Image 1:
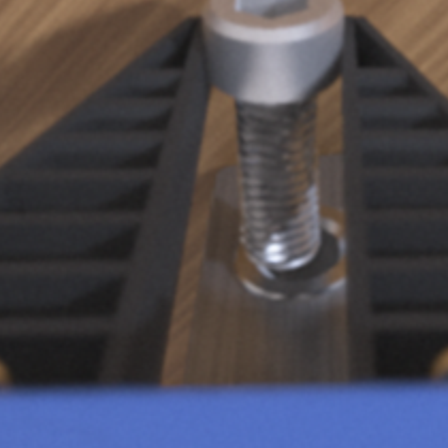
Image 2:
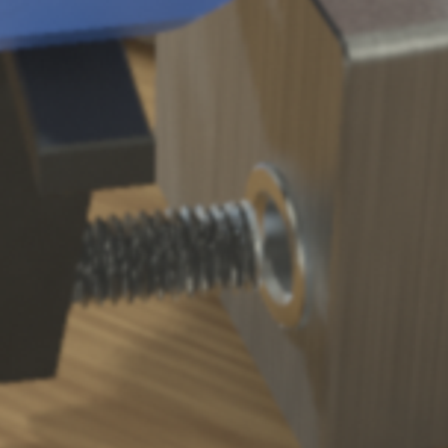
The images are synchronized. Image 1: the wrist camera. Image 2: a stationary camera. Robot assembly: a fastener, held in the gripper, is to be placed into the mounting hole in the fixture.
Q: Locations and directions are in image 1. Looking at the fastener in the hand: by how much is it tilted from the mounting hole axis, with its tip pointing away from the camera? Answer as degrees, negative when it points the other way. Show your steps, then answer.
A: Tip at (280, 245)
30 mm back along its center line: (275, 79)
If it were straight, that would be at (247, 83)
The difference has a component of 0.0 px closer to the camera
At about 3.83 px/mm, that's 0.0 / 3.83 = 0.0 mm
Its rear end leans asin(0.0 / 30) = 0° that way
=> 0
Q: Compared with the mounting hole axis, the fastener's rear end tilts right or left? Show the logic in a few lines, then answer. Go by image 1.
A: Tip at (280, 245)
30 mm back along its center line: (275, 79)
If it were straight, that would be at (247, 83)
The difference has a component of 28.3 px right
At about 7.29 px/mm, that's 28.3 / 7.29 = 3.9 mm
Its rear end leans asin(3.9 / 30) = 7° that way, so its tip points left
=> right
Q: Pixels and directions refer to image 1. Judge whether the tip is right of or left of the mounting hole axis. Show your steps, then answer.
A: Tip at (280, 245), mounting hole at (300, 247)
Gap along the axis ≈ 3.6 mm
Pushed straight in, it lands at (284, 262)
Its miss has a component of 18.7 px left
Scale that way ≈ 6.39 px/mm
Offset = 18.7 / 6.39 = 2.9 mm
=> left
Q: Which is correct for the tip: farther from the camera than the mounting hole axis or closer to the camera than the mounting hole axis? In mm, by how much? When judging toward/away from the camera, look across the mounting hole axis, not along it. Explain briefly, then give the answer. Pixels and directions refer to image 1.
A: Image 1: tip at (280, 245), mounting hole at (300, 247)
Image 2: tip at (253, 244), mounting hole at (272, 247)
Let g be the gap along the axis, d the offset away from image 1's camera, and s the offset to the right in image 1
s ≈ -2.9 mm
In image 1 it looks 1.0 mm out along the axis: 0.74 g + 0.67 d + 0.01 s = 1.0
In image 2 it looks -0.7 mm across the axis (down is positive): 0.86 d - 0.51 s = -0.7
Solving: g = 3.7 mm, d = -2.5 mm
=> 2.5 mm closer
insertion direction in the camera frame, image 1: [0.11, 0.84, 0.53]
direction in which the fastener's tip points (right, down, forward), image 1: [-0.02, 0.86, 0.51]
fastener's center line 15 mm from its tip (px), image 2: (136, 257)
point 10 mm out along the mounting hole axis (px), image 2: (198, 260)
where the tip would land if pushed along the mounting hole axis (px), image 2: (280, 240)
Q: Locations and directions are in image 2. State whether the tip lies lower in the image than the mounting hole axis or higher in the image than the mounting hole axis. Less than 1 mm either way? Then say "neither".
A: neither
